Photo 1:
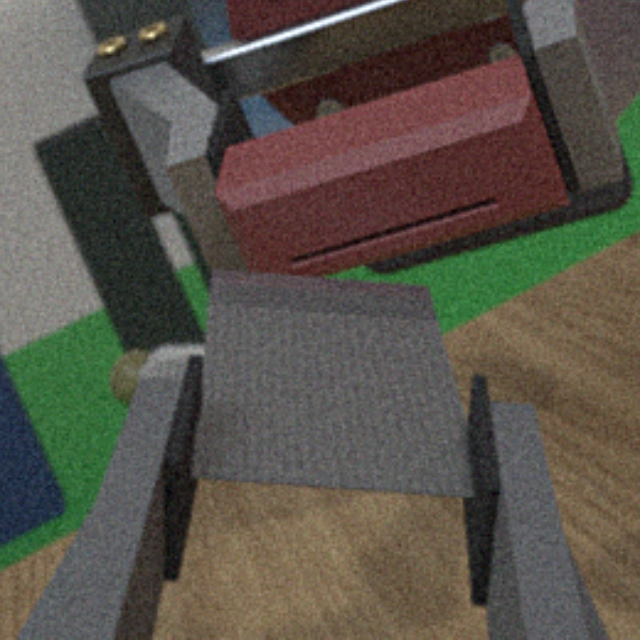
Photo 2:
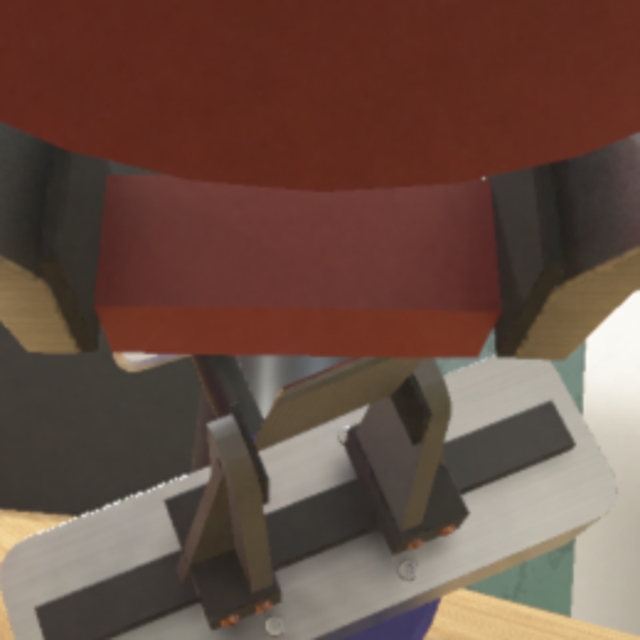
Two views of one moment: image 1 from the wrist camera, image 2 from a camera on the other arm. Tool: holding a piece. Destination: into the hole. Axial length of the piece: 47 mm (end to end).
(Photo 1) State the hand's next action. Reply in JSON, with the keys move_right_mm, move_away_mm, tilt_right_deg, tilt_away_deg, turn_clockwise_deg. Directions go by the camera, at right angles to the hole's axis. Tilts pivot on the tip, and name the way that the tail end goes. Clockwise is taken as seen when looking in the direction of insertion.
{"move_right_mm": 9.0, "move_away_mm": -3.9, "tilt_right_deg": -5, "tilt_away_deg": 8, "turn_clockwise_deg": -26}
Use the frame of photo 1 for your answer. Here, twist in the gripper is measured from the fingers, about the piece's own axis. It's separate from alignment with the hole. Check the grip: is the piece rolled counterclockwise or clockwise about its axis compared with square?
Clockwise
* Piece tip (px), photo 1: [320, 278]
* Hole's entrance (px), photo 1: [391, 232]
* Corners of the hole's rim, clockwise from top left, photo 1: [291, 259], [491, 199], [493, 205], [294, 265]
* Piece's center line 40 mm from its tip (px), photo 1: [336, 446]
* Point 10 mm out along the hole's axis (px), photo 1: [392, 273]
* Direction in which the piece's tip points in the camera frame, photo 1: [-0.02, -0.19, 0.98]
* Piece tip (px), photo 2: [379, 348]
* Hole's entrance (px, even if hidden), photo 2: [304, 327]
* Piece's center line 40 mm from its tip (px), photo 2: [326, 416]
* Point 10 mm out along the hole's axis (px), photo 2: [302, 357]
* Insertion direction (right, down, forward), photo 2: [-0.01, -0.42, -0.91]
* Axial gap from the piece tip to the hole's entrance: 6 mm
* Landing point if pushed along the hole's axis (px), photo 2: [383, 330]
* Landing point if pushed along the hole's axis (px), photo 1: [322, 255]
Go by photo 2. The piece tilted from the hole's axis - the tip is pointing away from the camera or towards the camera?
Towards
